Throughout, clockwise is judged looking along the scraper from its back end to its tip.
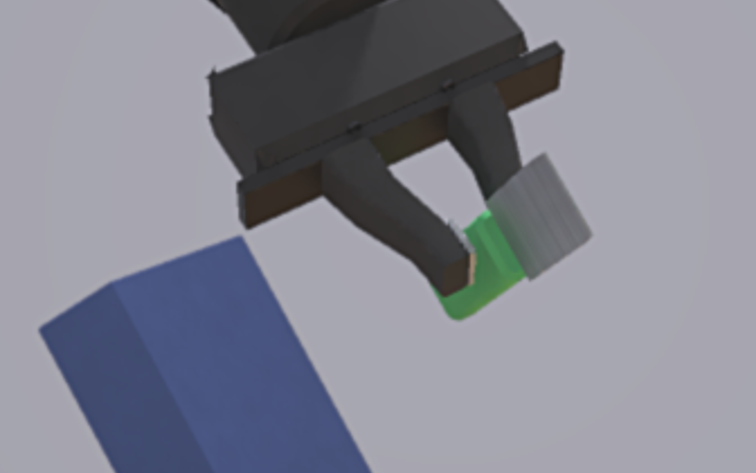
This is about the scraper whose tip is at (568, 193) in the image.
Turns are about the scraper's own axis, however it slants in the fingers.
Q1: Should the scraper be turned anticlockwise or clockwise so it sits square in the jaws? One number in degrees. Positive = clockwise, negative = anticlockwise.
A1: -2.7
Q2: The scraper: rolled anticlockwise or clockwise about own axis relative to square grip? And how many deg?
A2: 2.7° clockwise
